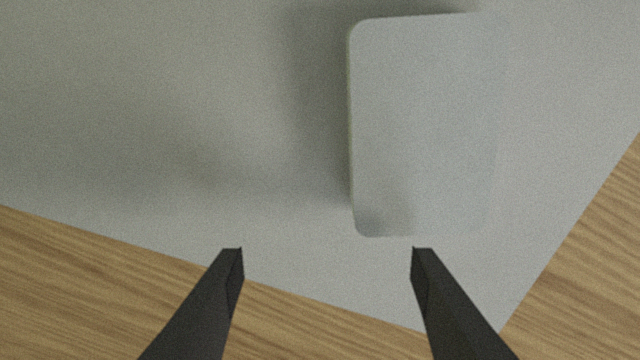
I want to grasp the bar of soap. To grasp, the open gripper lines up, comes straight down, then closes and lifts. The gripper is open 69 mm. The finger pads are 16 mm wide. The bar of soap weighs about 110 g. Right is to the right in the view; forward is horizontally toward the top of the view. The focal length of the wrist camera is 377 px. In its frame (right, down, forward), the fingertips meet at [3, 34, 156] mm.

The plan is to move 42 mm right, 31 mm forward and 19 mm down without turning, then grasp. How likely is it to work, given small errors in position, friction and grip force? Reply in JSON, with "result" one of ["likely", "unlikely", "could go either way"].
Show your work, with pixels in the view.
Open fingertips: [344, 175] and [506, 175]
Their height above the table: 21 mm
Way in: clear.
The fingers overlap it by 5 mm from their tips.
Width at the pads: 58 mm
Once gripped, the pads press on it head-on.
Weight: about 110 g
Center of mass: [417, 129], 18 mm horizontally from the middle of where it's gripped
The pads can hold that.
Answer: {"result": "likely"}

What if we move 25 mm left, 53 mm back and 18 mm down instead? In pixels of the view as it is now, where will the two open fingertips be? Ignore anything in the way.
[209, 330] and [344, 330]

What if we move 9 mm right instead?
[266, 262] and [433, 262]

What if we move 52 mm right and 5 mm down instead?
[367, 256] and [531, 256]

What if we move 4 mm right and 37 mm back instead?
[257, 331] and [411, 332]

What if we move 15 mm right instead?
[279, 262] and [446, 262]
